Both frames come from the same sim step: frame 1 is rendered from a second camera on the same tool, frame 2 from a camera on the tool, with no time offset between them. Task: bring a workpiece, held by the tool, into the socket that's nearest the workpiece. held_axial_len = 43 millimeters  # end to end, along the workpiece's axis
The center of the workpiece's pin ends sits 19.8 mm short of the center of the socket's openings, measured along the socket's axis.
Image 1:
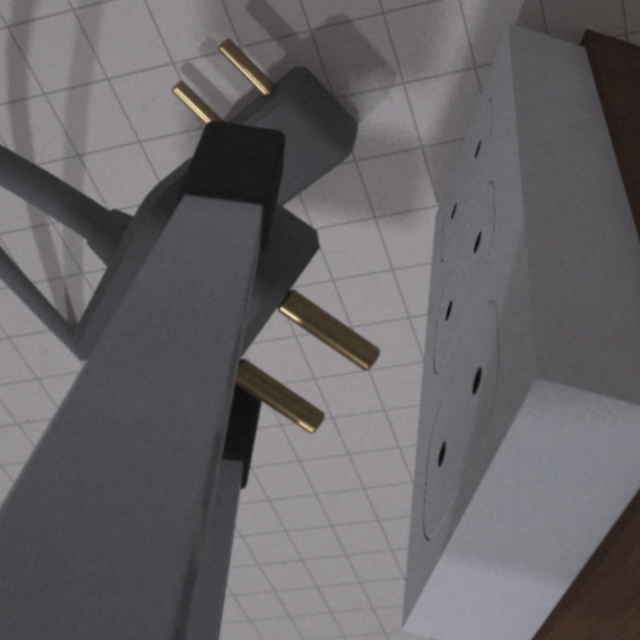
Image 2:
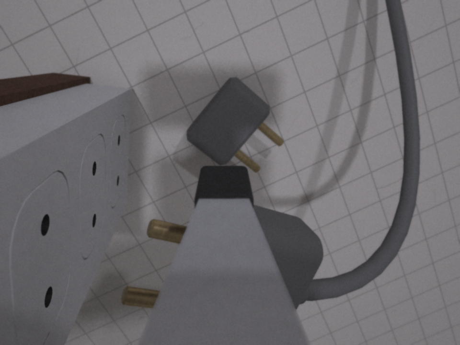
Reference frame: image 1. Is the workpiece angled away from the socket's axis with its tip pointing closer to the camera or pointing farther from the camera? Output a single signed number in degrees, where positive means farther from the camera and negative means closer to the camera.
3
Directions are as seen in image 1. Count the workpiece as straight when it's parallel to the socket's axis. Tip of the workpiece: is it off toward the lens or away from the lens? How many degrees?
Away from the lens, 3°
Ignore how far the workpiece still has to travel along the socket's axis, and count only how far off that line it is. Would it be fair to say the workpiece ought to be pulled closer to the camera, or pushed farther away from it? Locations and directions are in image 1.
pulled
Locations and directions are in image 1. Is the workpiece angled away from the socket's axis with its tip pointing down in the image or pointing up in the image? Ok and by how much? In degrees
19° down
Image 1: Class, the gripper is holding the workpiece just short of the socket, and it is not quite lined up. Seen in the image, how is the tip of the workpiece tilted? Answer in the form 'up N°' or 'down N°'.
down 19°
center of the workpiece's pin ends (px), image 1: (345, 394)
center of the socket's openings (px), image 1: (458, 418)
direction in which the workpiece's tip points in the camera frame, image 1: [0.81, 0.58, 0.10]
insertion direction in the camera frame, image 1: [0.96, 0.27, 0.12]
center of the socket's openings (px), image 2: (47, 262)
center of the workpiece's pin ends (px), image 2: (135, 262)
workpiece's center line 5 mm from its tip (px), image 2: (156, 265)
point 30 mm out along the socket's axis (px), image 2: (179, 268)
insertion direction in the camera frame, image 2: [-0.99, -0.08, -0.13]
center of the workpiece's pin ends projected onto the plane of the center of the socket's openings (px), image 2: (46, 257)
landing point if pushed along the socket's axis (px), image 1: (456, 422)
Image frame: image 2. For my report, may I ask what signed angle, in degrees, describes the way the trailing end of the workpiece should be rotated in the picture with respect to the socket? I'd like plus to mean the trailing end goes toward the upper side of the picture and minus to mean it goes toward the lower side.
+7°
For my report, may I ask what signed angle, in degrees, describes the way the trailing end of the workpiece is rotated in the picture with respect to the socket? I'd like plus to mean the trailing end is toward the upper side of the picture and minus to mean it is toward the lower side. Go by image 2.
-7°
